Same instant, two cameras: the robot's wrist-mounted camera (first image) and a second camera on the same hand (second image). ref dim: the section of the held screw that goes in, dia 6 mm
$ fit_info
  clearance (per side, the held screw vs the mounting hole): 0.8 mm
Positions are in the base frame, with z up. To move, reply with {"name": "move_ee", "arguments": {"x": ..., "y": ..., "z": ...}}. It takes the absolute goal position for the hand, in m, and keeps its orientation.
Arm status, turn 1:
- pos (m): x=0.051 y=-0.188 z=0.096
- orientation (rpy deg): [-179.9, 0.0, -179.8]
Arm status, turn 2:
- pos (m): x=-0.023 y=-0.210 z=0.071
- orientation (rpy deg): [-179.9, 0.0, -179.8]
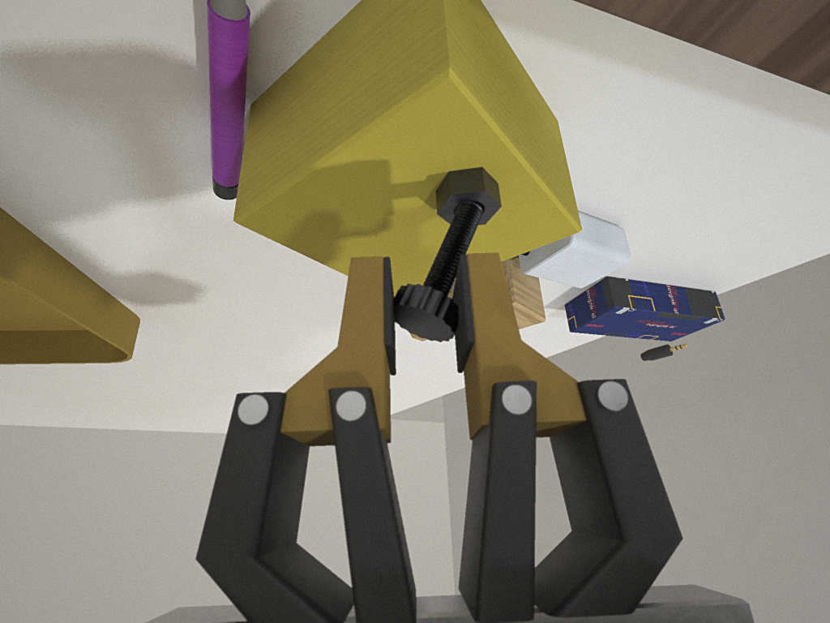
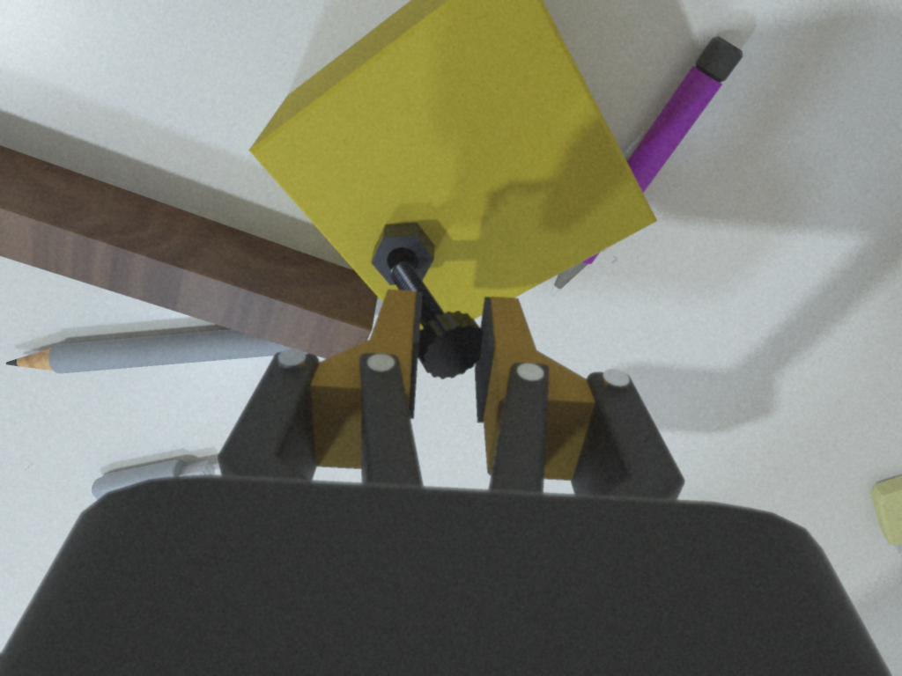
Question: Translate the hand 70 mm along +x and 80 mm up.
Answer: {"name": "move_ee", "arguments": {"x": 0.047, "y": -0.210, "z": 0.151}}

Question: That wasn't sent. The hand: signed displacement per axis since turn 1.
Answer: x=-0.074 y=-0.022 z=-0.025

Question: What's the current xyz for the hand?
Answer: x=-0.023 y=-0.210 z=0.071
